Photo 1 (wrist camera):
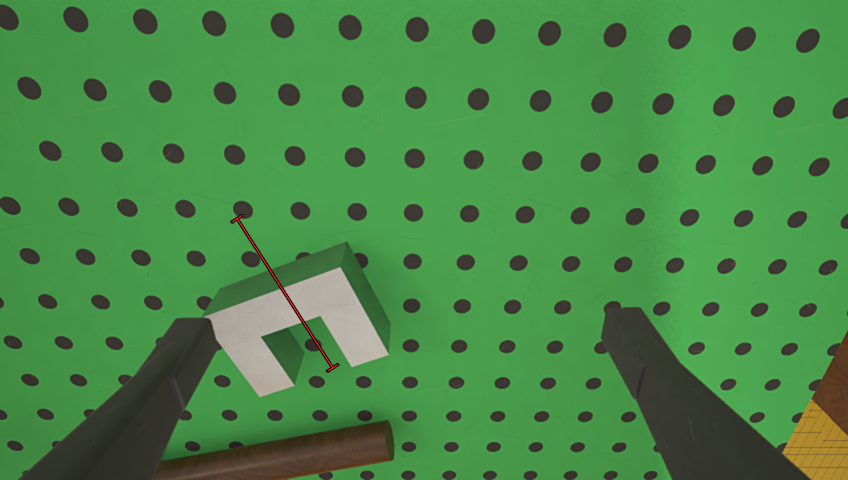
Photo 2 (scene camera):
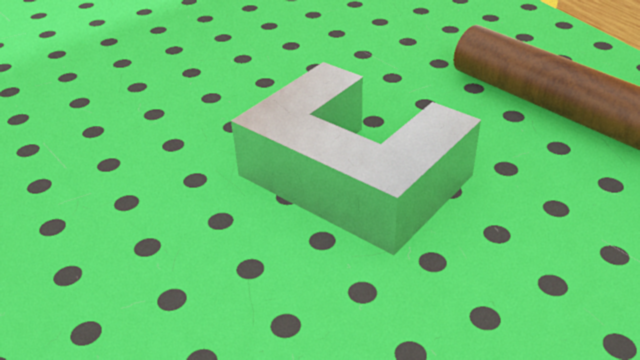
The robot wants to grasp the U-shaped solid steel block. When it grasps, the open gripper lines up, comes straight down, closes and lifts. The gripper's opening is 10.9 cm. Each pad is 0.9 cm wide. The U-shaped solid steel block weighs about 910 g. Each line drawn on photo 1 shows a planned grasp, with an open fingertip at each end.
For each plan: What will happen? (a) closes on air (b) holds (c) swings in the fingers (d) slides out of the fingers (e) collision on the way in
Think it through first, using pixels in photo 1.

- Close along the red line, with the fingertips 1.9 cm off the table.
Open fingertips: (237, 218) and (332, 367)
Way in: clear.
The fingers overlap it by 1.1 cm from their tips.
Width at the pads: 2.3 cm
Once gripped, the pads press on it head-on.
Weight: about 910 g
Center of mass: (298, 315), 1.6 cm horizontally from the middle of where it's gripped
The pads can hold that.
Answer: b
